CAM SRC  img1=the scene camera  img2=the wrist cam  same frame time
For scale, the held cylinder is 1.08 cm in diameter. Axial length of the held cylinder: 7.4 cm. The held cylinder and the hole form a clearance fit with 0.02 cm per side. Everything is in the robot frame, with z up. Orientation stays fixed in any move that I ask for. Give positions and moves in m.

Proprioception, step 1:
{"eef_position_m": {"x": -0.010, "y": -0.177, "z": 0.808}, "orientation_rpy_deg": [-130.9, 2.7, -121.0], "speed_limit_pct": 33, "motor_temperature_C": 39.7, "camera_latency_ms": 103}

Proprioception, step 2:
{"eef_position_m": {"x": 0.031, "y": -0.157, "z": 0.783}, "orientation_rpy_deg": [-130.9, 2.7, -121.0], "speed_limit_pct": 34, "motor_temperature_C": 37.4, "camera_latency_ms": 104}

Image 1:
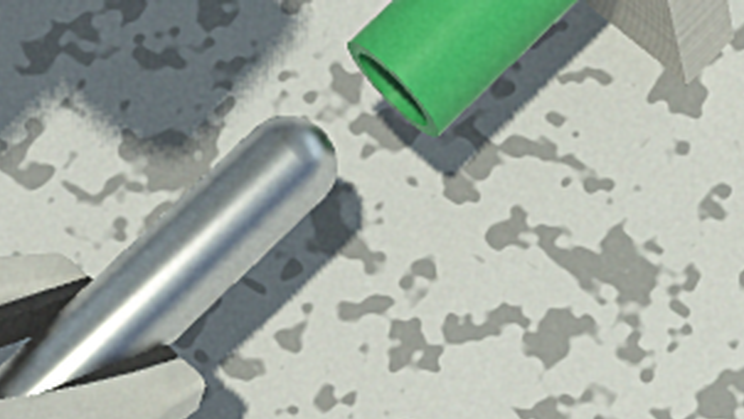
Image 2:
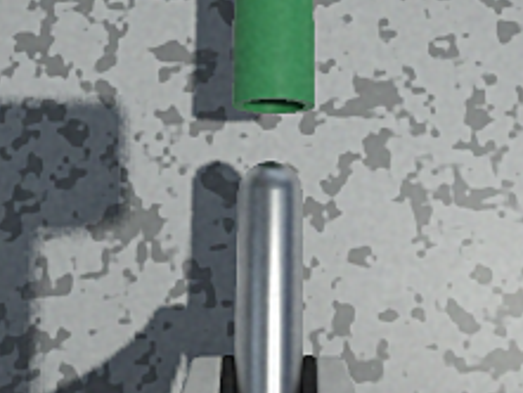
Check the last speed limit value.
34%
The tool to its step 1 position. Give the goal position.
{"x": -0.010, "y": -0.177, "z": 0.808}
